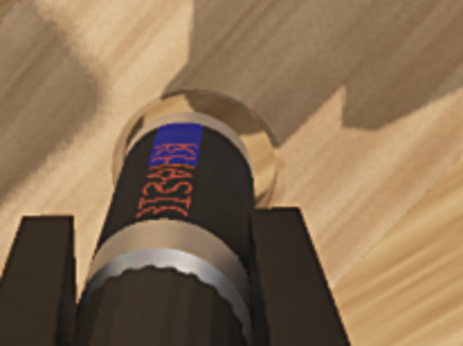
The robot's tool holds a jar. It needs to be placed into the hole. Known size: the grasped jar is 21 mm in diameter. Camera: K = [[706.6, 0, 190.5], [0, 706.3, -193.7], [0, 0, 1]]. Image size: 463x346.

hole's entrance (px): (197, 174)
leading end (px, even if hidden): (189, 167)
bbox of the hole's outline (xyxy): [120, 98, 277, 248]
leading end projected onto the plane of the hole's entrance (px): (193, 147)

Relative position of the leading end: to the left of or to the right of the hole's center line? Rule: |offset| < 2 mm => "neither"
neither

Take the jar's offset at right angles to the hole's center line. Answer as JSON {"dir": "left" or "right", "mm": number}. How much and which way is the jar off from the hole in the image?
{"dir": "left", "mm": 2}

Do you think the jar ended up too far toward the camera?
Yes

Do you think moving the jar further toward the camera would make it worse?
Yes

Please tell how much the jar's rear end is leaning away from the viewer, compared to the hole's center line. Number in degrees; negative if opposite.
0
